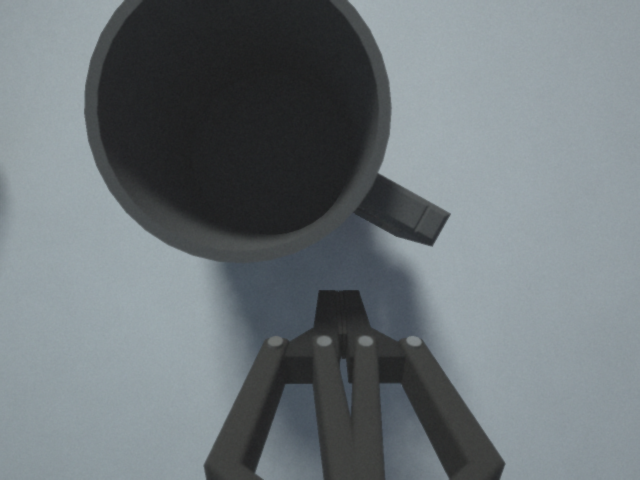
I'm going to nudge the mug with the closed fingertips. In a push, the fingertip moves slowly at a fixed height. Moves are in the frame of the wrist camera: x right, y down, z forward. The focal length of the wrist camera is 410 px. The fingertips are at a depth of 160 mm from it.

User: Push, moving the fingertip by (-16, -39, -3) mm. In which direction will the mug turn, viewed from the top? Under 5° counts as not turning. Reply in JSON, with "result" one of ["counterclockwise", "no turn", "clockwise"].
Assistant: {"result": "no turn"}

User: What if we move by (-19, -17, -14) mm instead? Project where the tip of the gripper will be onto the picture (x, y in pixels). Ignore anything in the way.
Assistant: (287, 259)

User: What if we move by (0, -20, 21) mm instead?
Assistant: (336, 250)

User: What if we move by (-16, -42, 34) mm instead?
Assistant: (300, 201)
